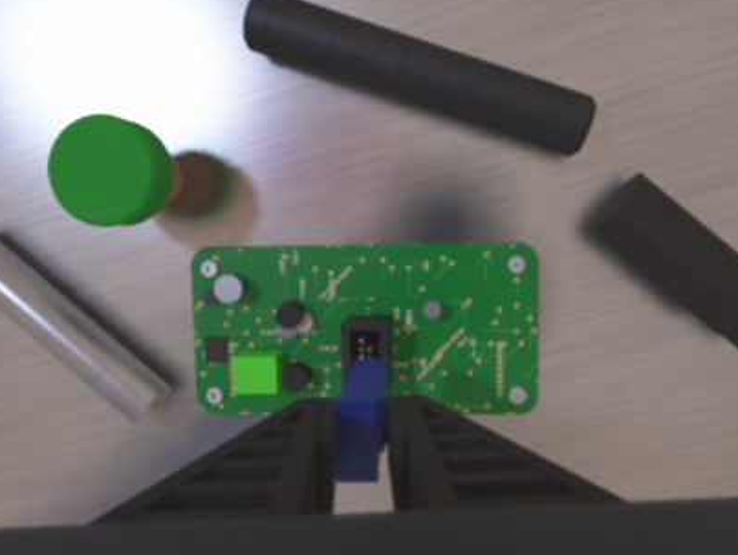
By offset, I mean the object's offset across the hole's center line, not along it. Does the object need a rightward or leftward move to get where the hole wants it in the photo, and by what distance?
Leftward, 3.9 mm

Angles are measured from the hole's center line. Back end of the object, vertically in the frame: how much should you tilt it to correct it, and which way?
4°, up

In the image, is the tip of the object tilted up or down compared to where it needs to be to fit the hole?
up

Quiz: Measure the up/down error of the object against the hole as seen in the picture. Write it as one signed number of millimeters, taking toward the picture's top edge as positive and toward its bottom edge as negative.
-2.0 mm

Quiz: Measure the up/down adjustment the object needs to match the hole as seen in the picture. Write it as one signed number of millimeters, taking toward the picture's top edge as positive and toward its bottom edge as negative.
+2.0 mm

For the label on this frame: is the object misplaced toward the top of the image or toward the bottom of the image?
Bottom
